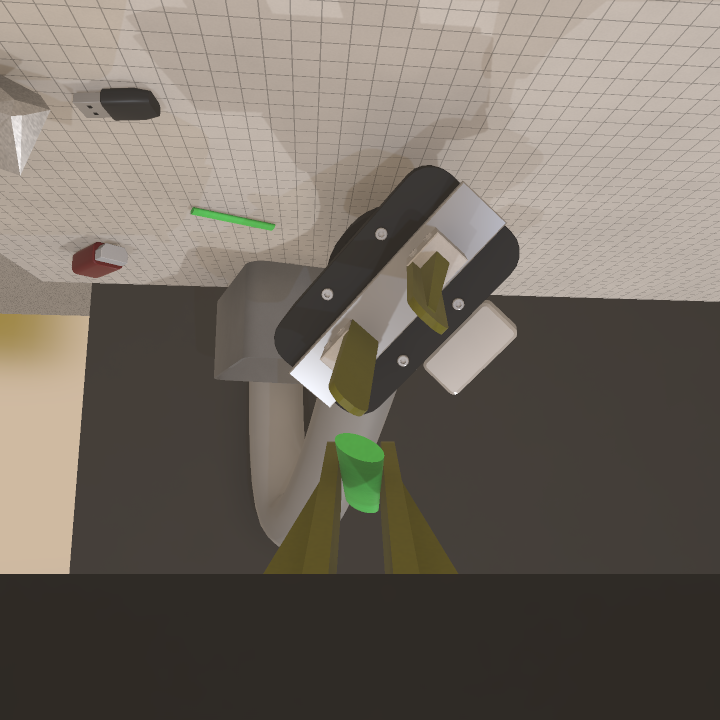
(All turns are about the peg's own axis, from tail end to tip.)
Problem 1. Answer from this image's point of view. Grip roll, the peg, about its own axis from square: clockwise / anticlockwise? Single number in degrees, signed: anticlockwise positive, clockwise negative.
-23
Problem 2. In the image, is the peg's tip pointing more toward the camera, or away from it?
away
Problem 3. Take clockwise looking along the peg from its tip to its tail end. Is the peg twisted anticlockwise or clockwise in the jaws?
anticlockwise
